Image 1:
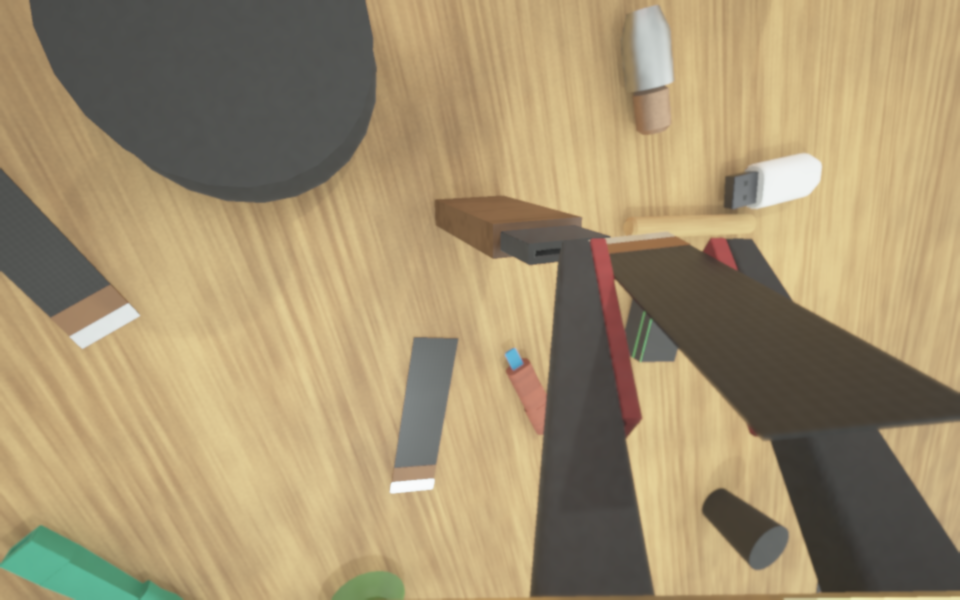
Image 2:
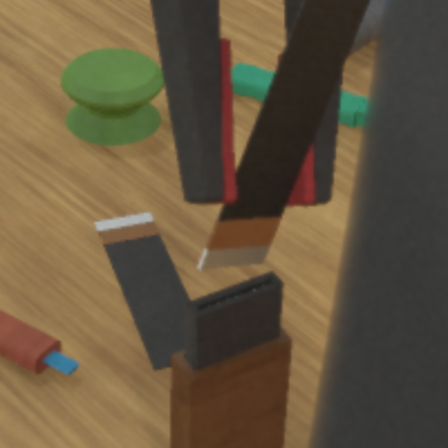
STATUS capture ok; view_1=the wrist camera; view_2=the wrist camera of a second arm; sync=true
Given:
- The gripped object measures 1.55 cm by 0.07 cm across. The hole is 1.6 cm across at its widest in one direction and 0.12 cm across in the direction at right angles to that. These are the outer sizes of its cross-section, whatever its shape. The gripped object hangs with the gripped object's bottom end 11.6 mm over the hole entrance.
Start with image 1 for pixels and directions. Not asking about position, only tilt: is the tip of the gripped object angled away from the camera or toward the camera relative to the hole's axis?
Away
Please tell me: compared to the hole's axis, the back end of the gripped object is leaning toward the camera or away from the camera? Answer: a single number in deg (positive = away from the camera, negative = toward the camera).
-19
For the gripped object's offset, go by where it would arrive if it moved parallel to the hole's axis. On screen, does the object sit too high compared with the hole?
Yes
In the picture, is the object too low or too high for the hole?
It's too high in the picture.
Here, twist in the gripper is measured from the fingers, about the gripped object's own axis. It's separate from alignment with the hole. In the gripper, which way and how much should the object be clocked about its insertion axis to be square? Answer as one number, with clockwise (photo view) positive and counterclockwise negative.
6°
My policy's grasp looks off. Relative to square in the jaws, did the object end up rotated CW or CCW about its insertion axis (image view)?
CCW
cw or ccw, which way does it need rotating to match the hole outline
cw
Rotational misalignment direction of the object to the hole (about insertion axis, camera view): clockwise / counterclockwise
counterclockwise
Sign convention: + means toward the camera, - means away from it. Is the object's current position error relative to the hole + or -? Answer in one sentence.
The error is -.
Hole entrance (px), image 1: [570, 250]
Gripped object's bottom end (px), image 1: [624, 238]
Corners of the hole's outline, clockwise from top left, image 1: [536, 251], [604, 244], [603, 249], [535, 256]
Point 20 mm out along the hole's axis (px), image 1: [634, 275]
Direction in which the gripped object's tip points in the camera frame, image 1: [-0.01, -0.34, 0.94]
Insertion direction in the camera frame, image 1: [-0.37, -0.30, 0.88]
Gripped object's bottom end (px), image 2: [231, 265]
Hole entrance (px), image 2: [235, 293]
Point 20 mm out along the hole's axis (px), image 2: [239, 208]
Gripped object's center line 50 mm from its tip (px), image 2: [331, 16]
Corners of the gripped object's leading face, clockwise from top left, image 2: [197, 267], [261, 261], [263, 263], [199, 270]
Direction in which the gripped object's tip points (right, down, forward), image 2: [-0.36, 0.88, 0.30]
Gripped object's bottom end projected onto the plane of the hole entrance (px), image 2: [229, 314]
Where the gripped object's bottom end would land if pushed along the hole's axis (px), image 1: [588, 227]
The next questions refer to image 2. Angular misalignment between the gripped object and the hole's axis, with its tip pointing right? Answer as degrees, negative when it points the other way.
-17
